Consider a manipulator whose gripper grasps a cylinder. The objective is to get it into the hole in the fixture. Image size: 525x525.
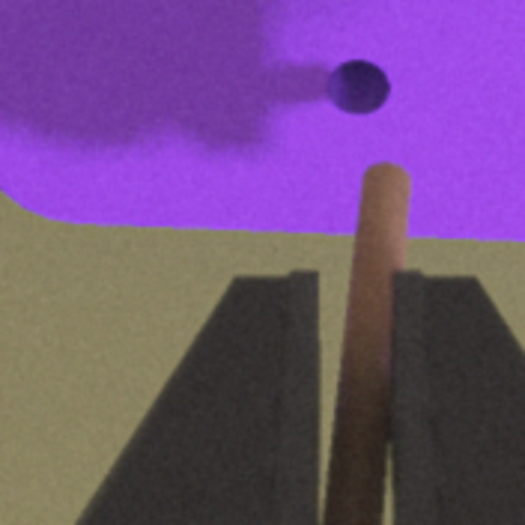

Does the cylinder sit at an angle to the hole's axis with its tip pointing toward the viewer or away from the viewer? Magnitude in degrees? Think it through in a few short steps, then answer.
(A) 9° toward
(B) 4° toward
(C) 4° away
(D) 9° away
If it were straight, the cylinder would be seen about 34° from end-on
It's seen about 43° from end-on
Its rear end leans 43 - 34 = 9° away from the viewer, so its tip points toward the viewer
Answer: A
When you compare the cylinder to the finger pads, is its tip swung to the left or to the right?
right
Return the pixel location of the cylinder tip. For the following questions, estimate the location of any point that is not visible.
(387, 176)
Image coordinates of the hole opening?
(358, 87)
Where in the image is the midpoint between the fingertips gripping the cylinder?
(355, 360)
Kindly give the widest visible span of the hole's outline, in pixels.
64 px
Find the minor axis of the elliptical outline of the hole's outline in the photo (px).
55 px
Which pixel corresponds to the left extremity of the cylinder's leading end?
(368, 174)
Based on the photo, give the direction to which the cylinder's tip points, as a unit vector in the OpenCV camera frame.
[0.08, -0.71, 0.69]
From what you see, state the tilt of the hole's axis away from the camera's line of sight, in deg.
31°
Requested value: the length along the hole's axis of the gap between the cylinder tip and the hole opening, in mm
13.8 mm
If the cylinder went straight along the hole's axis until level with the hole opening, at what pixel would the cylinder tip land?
(391, 88)
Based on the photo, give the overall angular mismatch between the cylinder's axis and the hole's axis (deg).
10°
